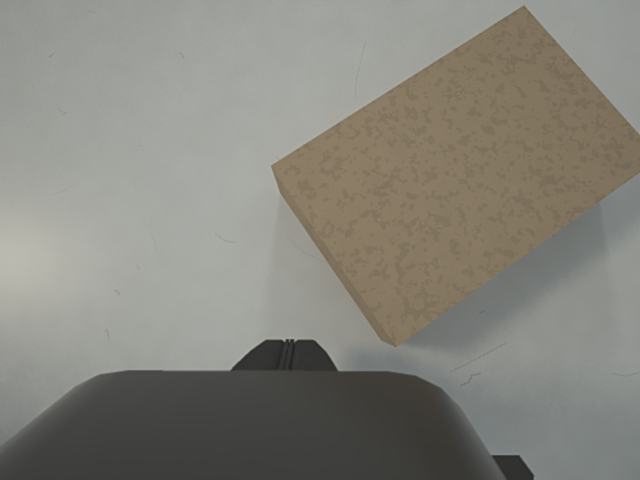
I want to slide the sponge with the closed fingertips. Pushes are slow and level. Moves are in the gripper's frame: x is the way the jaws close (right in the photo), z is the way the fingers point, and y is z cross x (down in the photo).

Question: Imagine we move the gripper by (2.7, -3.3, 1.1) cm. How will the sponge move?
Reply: It slides along with almost no turn.

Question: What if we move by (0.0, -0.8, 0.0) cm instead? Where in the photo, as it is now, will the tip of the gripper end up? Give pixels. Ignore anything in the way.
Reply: (290, 337)

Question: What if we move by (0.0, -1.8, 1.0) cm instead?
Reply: (292, 298)
